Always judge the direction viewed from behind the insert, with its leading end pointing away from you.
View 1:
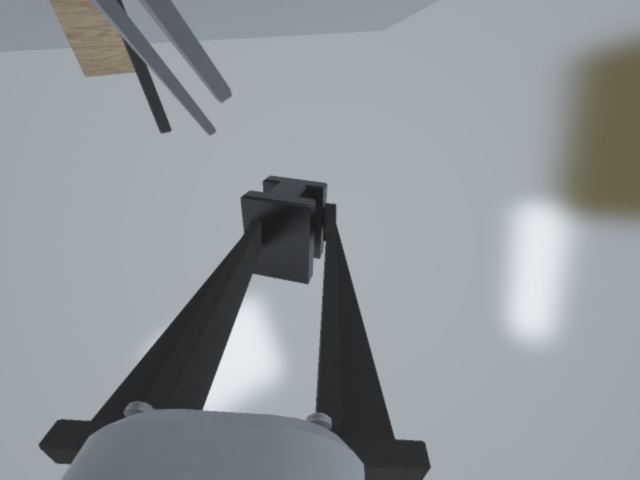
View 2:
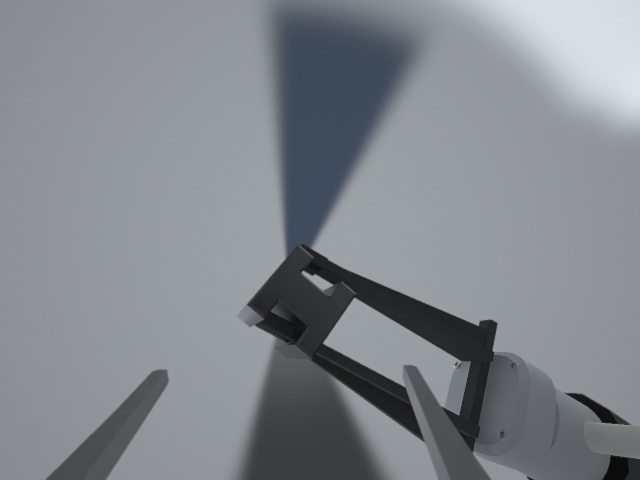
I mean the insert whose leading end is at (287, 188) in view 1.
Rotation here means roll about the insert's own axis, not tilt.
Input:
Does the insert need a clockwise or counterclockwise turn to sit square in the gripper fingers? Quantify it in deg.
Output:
12° clockwise
